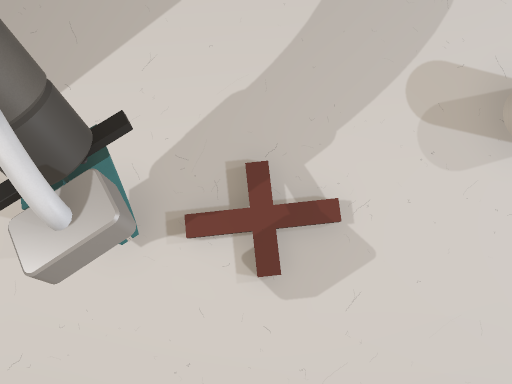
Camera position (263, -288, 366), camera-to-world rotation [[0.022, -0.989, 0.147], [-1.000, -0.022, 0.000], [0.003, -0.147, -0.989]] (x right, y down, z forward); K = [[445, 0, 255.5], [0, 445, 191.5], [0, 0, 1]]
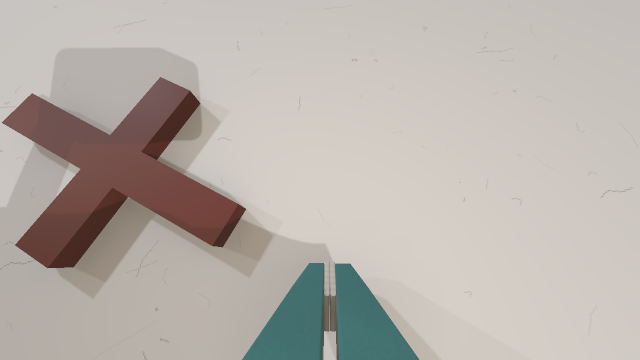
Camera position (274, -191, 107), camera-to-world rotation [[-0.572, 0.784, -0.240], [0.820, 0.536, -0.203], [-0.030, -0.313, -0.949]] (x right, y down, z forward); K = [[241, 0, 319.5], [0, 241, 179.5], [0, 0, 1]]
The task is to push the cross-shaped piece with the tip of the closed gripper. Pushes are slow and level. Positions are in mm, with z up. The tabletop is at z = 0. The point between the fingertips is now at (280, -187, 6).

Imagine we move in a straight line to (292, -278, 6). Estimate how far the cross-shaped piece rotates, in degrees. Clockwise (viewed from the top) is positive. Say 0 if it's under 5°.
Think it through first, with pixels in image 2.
The push goes from (329, 278) to (148, 178).
In image 2, it goes mostly left.
The center of mass is at (120, 164).
The push's line passes through the center of mass.
Pushing left, through the center of mass, slides it with almost no turn.
Answer: 0
